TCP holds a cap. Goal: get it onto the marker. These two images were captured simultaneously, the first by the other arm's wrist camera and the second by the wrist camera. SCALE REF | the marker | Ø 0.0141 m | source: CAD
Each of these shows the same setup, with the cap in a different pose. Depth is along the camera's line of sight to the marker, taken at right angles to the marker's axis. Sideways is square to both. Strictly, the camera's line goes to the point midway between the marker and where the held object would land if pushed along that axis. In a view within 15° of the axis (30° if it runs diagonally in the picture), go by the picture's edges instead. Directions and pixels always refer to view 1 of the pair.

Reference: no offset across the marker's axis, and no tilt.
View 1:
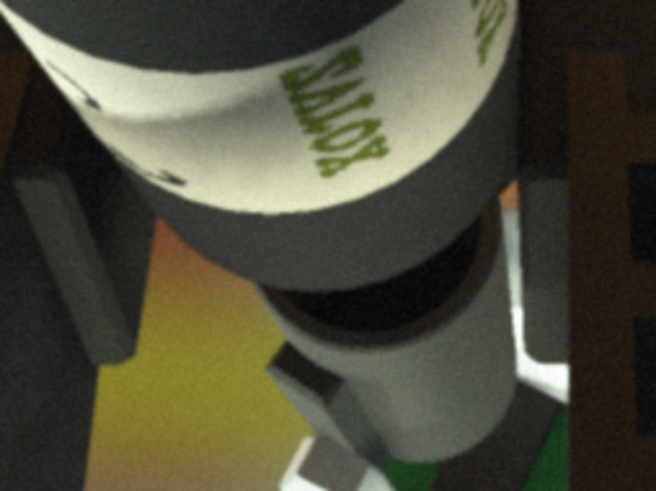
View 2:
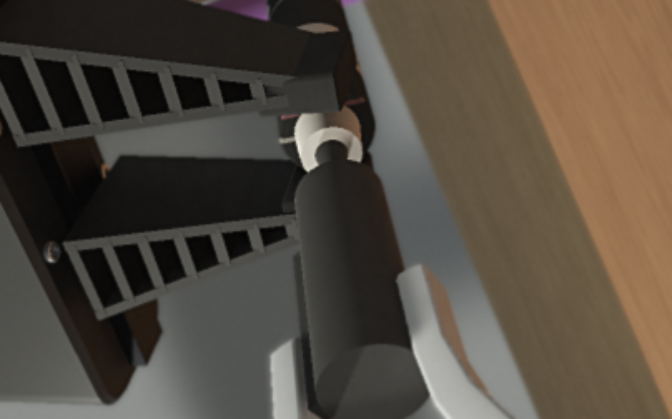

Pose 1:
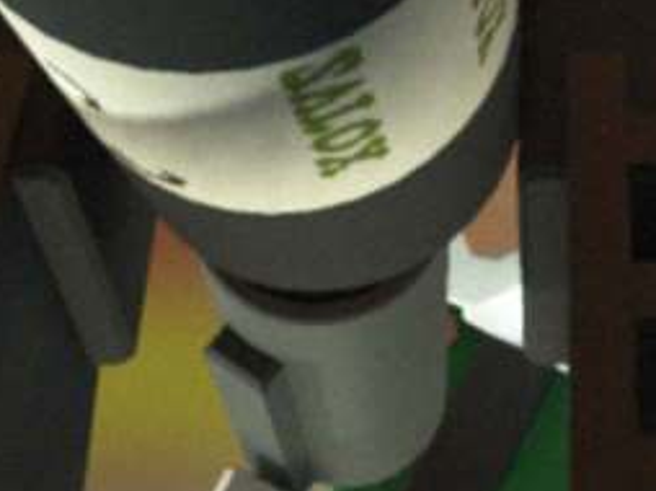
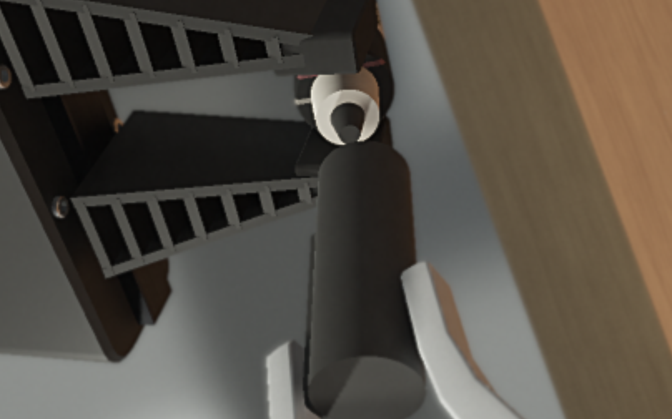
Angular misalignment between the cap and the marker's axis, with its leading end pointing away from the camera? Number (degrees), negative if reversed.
3
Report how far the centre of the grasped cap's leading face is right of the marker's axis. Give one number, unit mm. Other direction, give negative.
-2.5
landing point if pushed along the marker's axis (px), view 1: (300, 153)

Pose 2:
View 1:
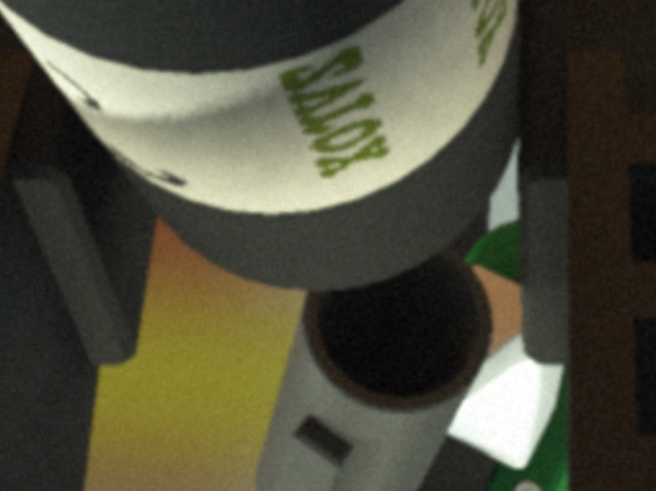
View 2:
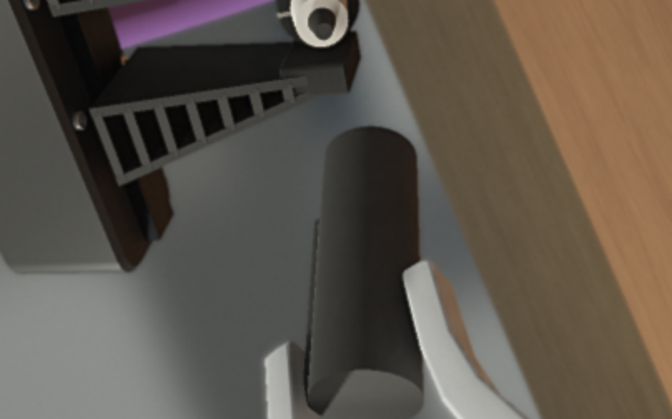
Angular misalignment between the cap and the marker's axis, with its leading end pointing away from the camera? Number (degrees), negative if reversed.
4
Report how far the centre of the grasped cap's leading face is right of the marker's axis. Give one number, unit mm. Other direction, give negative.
-0.6
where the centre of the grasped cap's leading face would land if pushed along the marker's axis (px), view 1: (325, 125)

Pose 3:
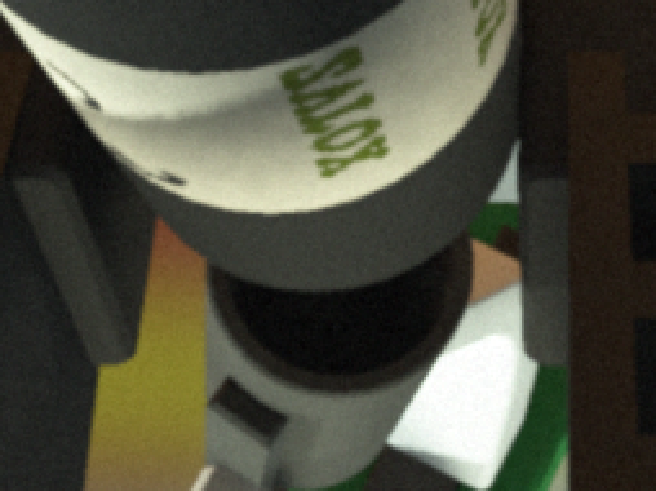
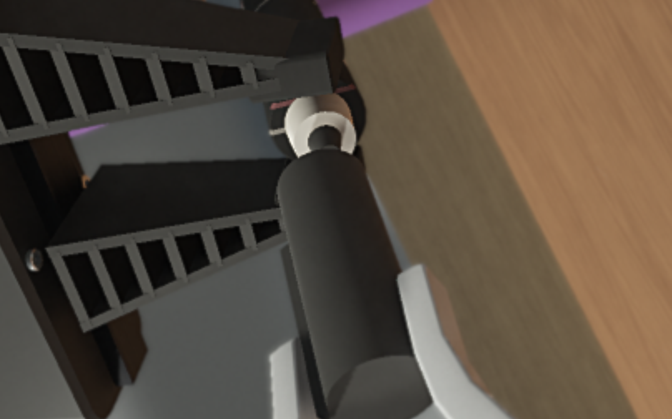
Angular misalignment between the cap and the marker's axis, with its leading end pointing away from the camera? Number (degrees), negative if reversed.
-4
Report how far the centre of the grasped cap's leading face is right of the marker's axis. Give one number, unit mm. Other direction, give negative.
-2.7
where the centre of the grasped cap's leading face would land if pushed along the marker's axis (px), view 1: (326, 229)
